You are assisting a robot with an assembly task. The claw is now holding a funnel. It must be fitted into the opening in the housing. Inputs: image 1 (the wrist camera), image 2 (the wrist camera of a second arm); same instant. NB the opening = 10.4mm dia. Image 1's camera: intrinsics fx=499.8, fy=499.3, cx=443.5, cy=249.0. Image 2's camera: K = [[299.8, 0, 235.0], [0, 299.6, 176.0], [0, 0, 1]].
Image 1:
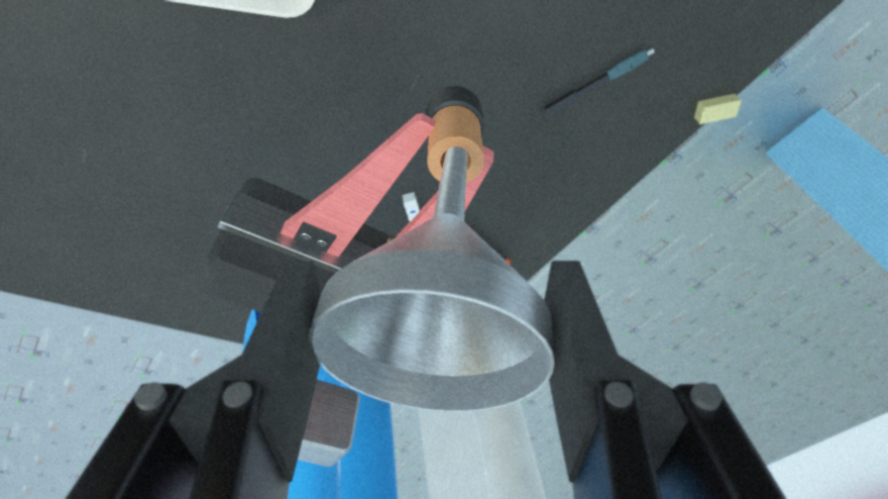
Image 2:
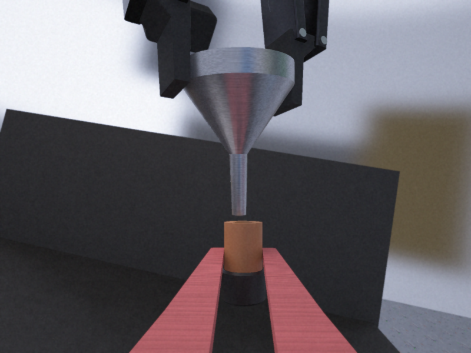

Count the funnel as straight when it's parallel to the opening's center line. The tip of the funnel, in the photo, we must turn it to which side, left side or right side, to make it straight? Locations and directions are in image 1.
left
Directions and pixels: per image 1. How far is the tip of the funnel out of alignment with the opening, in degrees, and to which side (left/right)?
6 degrees, right
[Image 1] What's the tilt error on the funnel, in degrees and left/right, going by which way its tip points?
6° right
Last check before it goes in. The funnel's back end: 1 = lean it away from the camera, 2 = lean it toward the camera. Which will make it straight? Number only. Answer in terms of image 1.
2
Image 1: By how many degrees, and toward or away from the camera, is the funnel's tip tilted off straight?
8 degrees, toward the camera.
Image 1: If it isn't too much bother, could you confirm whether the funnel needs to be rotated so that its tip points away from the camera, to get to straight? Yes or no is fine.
Yes
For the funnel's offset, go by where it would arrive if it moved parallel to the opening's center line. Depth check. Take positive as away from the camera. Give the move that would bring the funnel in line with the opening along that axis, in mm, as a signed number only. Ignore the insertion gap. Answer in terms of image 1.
+4.6
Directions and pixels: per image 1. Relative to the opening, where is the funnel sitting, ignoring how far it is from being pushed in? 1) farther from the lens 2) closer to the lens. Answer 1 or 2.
2
